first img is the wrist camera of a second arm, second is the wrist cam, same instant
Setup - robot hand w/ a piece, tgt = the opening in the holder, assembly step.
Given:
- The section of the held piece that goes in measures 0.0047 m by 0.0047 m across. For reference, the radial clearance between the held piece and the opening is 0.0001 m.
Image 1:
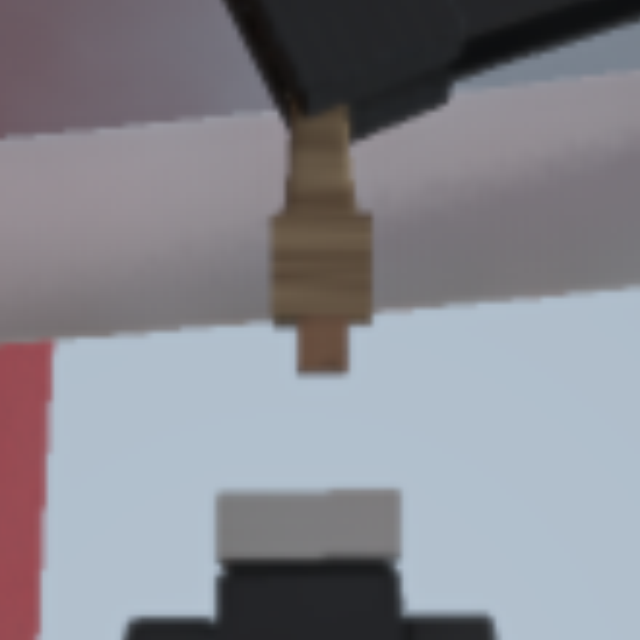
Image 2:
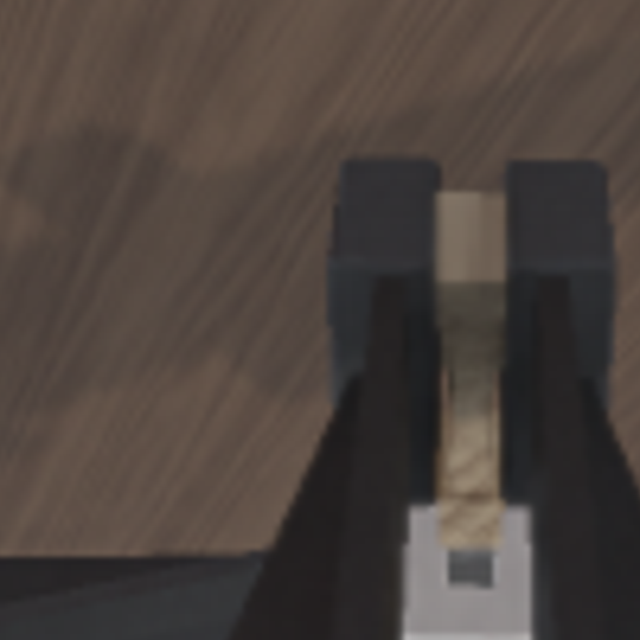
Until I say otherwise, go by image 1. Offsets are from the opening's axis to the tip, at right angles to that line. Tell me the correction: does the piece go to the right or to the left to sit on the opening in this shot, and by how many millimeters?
To the left, 2 millimeters
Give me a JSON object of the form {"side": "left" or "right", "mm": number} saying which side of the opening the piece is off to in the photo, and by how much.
{"side": "right", "mm": 2}
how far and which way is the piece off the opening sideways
2 mm right
